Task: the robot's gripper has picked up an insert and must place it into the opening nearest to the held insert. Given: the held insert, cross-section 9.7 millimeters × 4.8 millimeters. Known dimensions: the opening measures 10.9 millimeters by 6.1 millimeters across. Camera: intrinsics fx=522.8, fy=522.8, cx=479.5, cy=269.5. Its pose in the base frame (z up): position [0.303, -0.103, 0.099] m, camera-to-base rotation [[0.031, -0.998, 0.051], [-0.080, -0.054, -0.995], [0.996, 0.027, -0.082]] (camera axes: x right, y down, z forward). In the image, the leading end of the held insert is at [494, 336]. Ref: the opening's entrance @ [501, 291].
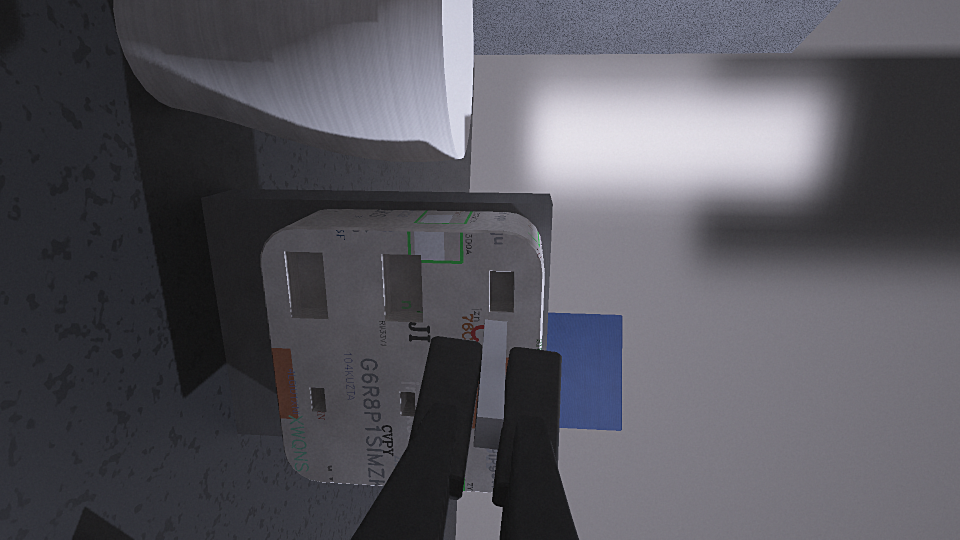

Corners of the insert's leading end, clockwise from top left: [485, 319], [507, 321], [502, 352], [481, 349]
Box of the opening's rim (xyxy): [489, 271, 514, 312]
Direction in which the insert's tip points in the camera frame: [0.07, -0.62, 0.78]
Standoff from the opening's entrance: 20.5 mm
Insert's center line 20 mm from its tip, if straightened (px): [487, 380]
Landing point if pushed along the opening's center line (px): [498, 303]
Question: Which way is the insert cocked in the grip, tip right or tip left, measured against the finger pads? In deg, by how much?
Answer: Left, 3°
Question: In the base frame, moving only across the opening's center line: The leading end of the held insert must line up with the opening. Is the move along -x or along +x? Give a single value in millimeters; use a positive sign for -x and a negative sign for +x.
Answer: -3.0
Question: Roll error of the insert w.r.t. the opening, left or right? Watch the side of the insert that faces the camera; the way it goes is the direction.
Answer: Right
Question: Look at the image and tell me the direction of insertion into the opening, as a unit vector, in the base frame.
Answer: [0.34, -0.94, 0.00]
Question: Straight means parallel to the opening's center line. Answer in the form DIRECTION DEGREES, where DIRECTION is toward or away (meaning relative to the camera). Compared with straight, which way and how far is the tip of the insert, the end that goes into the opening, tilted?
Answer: toward 21
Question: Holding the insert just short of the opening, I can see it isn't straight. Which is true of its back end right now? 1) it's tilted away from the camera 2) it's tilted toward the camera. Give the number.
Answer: 1
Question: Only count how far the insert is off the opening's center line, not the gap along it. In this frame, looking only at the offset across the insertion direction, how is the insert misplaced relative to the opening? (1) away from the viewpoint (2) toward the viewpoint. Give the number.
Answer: 1
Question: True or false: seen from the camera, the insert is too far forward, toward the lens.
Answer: False
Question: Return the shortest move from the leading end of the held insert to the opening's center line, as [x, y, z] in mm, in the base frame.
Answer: [3.0, 1.1, 0.7]
